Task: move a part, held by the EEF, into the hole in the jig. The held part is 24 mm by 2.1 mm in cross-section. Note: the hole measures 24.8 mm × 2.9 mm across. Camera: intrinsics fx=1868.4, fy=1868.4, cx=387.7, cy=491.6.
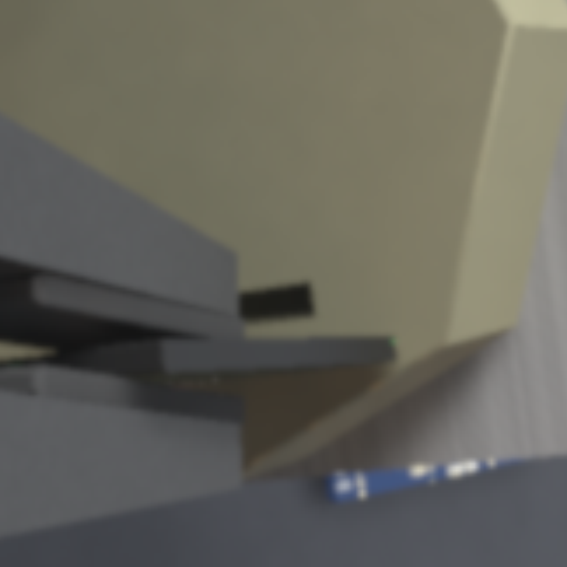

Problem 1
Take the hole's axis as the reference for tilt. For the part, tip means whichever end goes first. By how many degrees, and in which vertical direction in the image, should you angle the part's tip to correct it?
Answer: 6.0° up

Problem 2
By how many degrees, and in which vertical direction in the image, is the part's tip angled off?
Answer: 6.0° down

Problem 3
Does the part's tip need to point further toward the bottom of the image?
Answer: No

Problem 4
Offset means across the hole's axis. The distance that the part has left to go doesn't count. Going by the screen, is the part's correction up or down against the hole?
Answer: The correction is up on the screen.

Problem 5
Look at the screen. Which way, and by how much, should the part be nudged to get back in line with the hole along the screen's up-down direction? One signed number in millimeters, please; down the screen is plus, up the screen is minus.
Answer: -5.1 mm

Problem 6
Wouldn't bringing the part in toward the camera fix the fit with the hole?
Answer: No

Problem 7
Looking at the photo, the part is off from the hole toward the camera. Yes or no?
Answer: Yes
